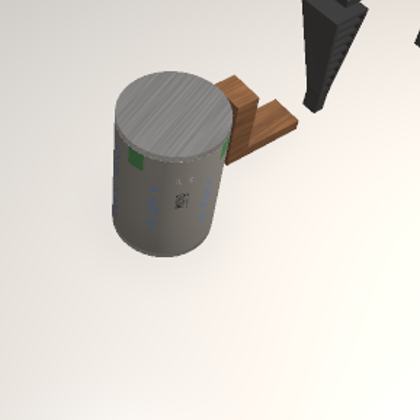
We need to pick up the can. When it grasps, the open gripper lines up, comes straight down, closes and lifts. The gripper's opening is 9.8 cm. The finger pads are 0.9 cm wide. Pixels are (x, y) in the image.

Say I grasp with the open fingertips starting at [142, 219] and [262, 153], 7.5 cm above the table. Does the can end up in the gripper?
No
